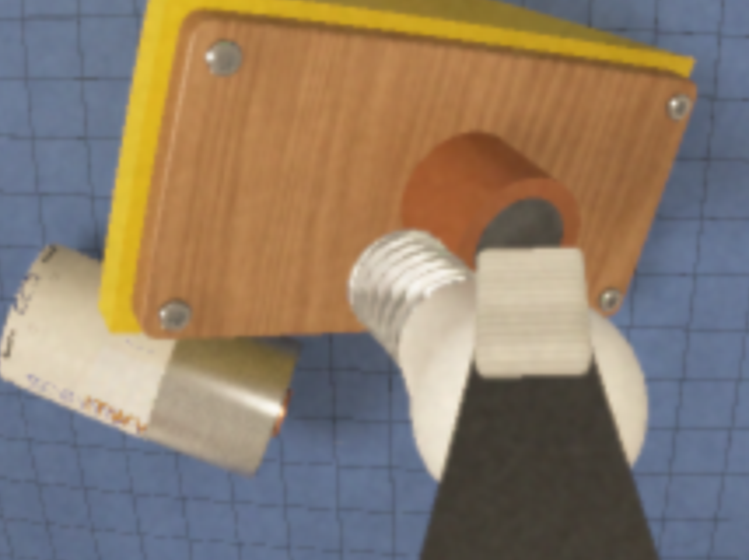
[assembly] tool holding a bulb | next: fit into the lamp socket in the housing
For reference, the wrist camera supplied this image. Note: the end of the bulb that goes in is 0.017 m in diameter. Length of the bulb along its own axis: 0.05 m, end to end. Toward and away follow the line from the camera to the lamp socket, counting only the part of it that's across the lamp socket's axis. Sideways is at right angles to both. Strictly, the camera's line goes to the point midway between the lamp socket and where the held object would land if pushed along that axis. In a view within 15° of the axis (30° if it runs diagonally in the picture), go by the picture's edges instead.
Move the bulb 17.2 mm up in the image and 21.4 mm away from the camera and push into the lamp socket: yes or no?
Yes. It's already straight, so go ahead.

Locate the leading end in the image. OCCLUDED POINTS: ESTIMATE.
[396, 277]

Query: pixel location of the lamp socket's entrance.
[520, 245]

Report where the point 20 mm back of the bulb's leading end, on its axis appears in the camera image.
[465, 345]

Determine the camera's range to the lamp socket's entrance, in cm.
17.9 cm

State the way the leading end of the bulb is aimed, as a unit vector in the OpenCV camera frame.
[-0.55, -0.40, 0.73]

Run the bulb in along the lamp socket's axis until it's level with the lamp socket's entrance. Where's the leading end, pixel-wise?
[375, 255]

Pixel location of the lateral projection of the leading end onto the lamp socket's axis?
[543, 265]
